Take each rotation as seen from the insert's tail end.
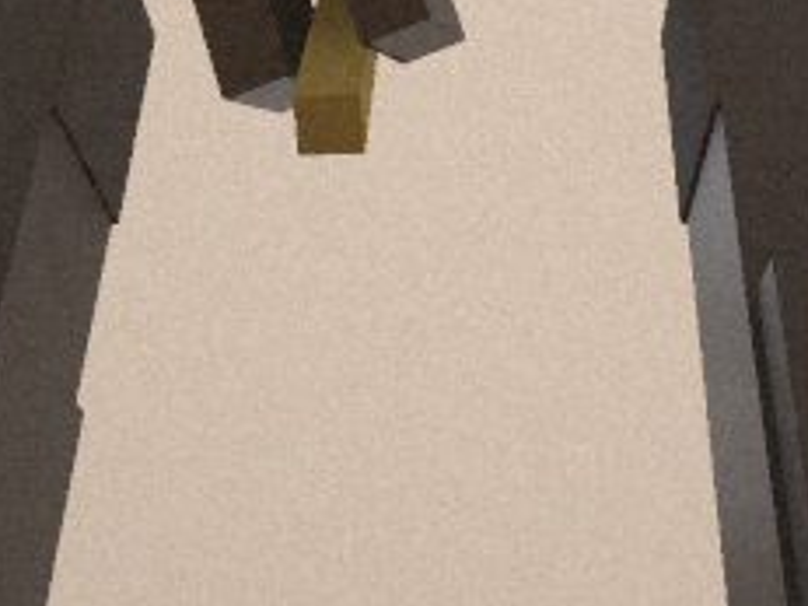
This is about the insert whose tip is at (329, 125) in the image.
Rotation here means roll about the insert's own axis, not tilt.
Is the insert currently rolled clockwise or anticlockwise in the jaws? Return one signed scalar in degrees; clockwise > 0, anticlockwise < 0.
-22
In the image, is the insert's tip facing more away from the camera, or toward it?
Toward
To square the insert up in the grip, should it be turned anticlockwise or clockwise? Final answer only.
Clockwise
